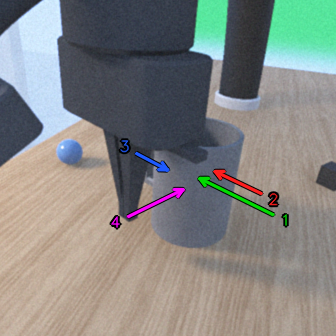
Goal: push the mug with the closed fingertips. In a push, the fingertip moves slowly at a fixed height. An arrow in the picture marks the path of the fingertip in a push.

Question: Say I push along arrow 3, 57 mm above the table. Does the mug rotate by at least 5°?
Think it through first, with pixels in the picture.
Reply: The push goes from (136, 153) to (167, 169).
In the picture, it goes mostly right.
The center of mass is at (187, 182). Projected to the push's height, it's at (189, 166).
The push's line passes below the center of mass.
Pushing right, below the center of mass, turns it counterclockwise.
Answer: Yes.
